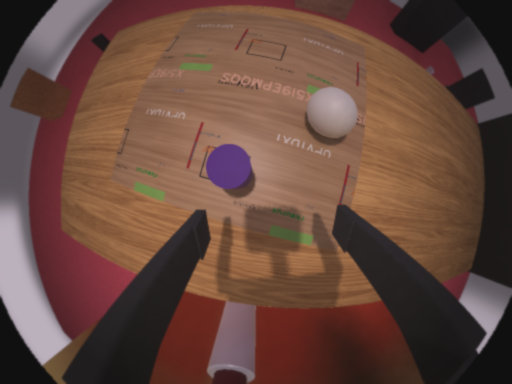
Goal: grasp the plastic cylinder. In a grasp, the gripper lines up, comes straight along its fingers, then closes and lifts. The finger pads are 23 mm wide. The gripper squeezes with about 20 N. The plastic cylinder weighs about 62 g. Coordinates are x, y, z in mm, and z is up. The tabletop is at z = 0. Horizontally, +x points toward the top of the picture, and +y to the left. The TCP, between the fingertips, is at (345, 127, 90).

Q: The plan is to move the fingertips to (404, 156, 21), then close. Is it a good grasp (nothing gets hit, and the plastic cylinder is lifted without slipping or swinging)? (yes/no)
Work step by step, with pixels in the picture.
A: Open fingertips: (200, 157) and (279, 154)
Their height above the table: 21 mm
Way in: clear.
The fingers overlap it by 46 mm from their tips.
Width at the pads: 37 mm
Once gripped, the pads press on it head-on.
Weight: about 62 g
Center of mass: (233, 170)
The pads can hold that.
Answer: yes
